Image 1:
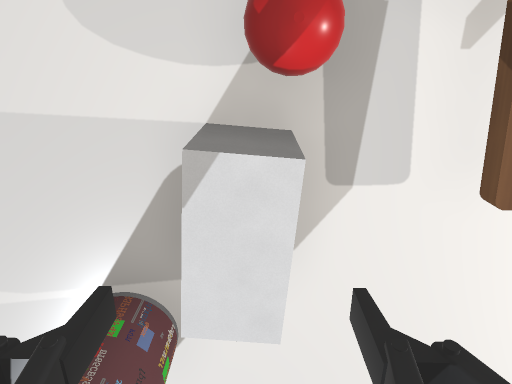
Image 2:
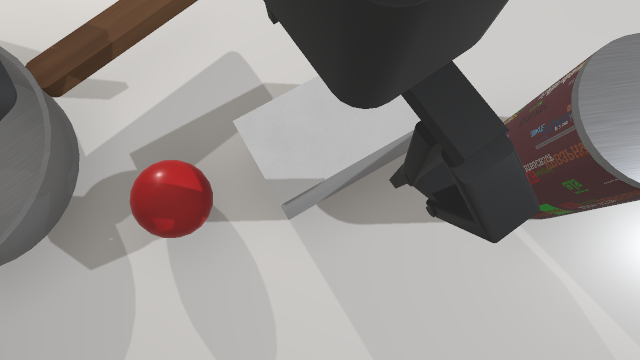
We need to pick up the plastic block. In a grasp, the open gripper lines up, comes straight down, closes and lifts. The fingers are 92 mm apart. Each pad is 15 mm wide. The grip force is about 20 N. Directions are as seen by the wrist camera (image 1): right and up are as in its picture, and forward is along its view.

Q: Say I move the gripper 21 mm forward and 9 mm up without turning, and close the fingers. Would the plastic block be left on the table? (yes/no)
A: yes

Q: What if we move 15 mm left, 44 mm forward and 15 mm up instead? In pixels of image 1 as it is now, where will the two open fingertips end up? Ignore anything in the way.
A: [120, 245] and [298, 246]

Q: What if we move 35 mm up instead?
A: [114, 213] and [351, 214]
